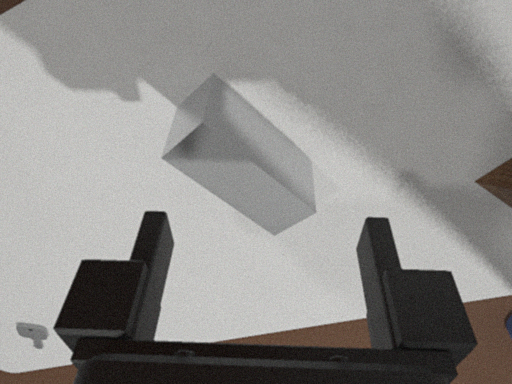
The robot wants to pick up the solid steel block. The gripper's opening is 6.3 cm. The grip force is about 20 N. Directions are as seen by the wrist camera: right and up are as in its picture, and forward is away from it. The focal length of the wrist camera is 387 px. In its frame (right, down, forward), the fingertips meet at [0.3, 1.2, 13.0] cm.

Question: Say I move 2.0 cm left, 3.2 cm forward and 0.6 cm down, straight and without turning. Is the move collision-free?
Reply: Yes.

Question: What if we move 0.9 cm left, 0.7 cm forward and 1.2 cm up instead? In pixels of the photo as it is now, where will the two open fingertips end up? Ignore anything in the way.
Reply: [150, 189] and [328, 194]

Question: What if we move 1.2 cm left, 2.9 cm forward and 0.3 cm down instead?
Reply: [157, 226] and [310, 231]
